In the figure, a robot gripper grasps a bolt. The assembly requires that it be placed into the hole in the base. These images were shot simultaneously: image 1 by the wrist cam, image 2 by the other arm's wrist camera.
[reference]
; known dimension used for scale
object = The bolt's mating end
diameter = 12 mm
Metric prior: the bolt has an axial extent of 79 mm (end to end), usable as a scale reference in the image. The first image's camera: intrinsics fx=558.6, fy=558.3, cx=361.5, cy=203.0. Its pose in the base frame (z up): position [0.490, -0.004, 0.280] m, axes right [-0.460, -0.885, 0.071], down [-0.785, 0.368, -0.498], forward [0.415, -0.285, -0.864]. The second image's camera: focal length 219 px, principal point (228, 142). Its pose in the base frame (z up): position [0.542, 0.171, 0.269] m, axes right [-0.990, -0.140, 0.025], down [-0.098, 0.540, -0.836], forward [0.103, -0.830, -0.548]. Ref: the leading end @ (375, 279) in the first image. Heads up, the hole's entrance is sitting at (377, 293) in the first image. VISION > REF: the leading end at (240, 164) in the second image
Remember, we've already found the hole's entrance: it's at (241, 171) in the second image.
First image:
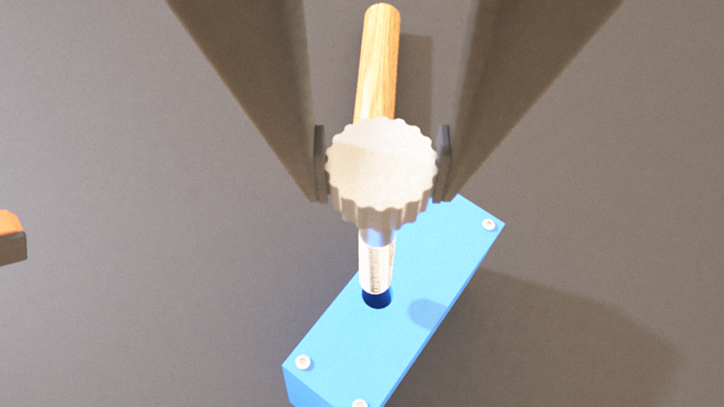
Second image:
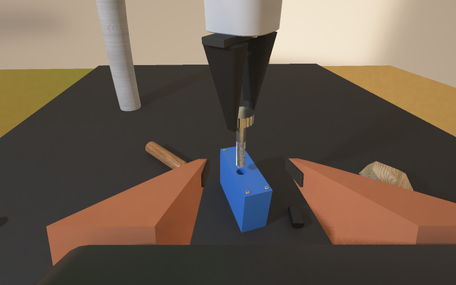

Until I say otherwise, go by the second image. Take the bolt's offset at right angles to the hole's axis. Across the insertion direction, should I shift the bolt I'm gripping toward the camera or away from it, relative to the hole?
I should shift it away from the camera.

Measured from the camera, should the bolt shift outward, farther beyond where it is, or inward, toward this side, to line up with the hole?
Outward

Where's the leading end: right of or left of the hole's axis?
left

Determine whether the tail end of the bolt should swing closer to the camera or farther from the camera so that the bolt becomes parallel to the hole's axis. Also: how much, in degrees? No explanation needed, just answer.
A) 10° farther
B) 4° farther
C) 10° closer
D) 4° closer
B

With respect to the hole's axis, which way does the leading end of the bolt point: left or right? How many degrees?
2° right

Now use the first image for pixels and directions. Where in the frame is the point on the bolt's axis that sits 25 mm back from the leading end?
(376, 251)

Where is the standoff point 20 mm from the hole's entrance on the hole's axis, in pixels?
(382, 274)

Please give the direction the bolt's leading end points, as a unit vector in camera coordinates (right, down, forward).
[0.00, 0.50, 0.87]

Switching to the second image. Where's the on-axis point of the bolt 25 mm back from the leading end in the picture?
(240, 150)

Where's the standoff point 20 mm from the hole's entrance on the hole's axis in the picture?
(241, 160)

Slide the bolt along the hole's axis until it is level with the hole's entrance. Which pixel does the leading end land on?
(239, 172)

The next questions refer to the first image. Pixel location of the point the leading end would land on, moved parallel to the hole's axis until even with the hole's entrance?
(372, 292)

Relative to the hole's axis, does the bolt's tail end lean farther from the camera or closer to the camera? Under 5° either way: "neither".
neither

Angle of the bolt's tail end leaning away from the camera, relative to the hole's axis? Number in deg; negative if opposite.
-1
